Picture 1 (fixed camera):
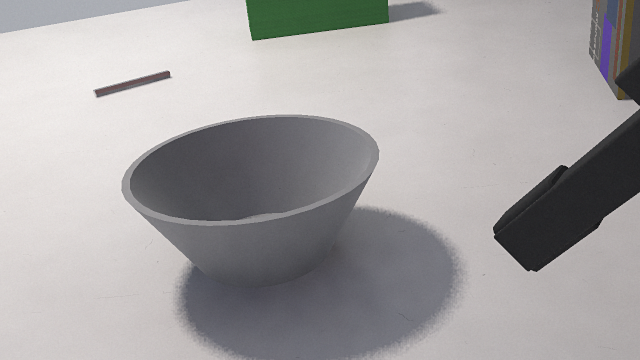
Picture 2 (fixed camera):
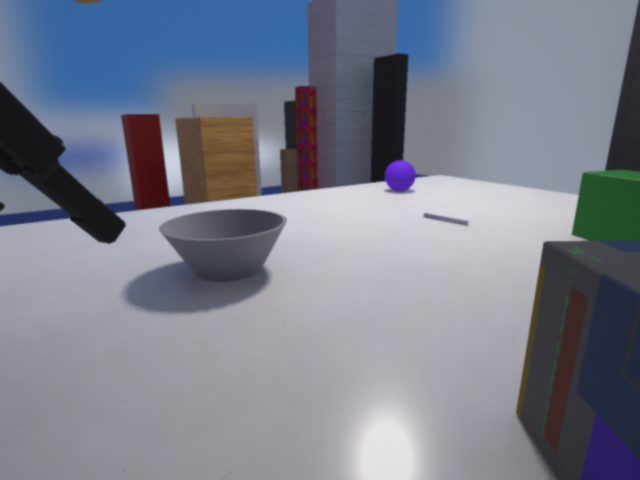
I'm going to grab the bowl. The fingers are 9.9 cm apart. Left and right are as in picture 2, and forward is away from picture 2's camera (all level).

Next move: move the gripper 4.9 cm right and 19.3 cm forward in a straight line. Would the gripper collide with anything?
No.
